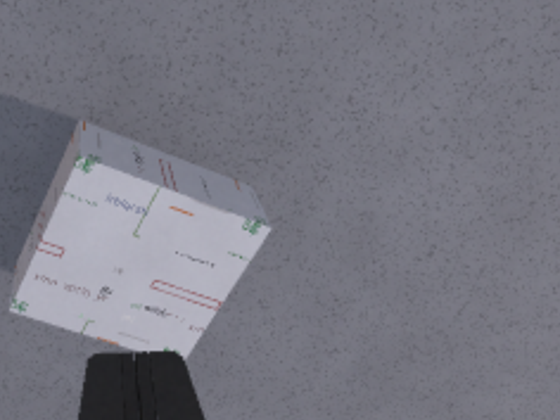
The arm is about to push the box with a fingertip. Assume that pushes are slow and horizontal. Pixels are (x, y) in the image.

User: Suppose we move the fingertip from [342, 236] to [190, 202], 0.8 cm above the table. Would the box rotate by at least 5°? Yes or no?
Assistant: Yes
